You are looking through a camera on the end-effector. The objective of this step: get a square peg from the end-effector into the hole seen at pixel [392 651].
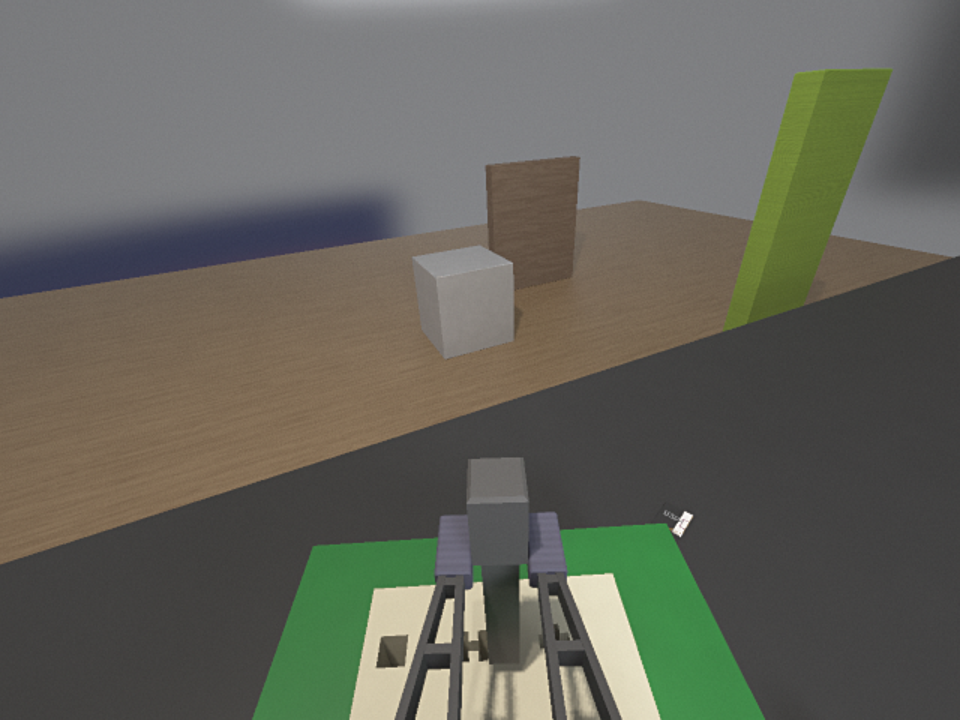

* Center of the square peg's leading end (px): x=503, y=646
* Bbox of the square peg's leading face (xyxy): [488, 630, 519, 664]
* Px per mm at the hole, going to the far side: 2.8
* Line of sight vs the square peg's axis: 24 degrees
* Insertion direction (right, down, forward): [0.05, 0.86, 0.51]
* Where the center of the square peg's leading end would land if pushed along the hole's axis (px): x=504, y=660
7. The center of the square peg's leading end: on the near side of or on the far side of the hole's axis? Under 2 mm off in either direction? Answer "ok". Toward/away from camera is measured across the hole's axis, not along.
Near side
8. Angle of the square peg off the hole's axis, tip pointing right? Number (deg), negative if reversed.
0
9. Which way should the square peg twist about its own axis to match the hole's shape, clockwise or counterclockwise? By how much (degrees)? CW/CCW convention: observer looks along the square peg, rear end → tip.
Counterclockwise, 2 degrees
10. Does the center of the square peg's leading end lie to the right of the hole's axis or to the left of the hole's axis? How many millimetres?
Right, 39.7 mm
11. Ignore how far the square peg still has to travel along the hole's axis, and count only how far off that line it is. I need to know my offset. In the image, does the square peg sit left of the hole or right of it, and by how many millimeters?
Right of it, 39.7 mm
